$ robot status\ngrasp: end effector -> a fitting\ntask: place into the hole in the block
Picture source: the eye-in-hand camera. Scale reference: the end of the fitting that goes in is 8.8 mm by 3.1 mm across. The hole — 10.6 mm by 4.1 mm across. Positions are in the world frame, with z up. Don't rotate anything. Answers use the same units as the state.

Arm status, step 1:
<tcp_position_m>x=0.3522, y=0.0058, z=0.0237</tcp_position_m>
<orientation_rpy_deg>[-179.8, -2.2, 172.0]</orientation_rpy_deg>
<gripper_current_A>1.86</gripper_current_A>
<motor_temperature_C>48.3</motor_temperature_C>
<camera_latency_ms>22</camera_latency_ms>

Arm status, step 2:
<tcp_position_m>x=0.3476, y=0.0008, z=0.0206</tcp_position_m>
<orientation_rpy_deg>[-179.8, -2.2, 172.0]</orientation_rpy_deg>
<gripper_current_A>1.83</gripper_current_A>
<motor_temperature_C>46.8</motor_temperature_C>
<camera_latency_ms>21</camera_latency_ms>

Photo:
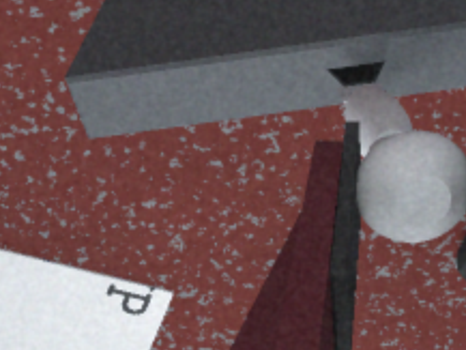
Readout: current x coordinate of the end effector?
0.3476
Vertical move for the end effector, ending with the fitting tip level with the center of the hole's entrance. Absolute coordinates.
x=0.3476, y=0.0008, z=0.0170
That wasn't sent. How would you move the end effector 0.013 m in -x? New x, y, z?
x=0.3346, y=0.0008, z=0.0206
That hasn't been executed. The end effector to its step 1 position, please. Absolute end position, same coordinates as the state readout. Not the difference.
x=0.3522, y=0.0058, z=0.0237
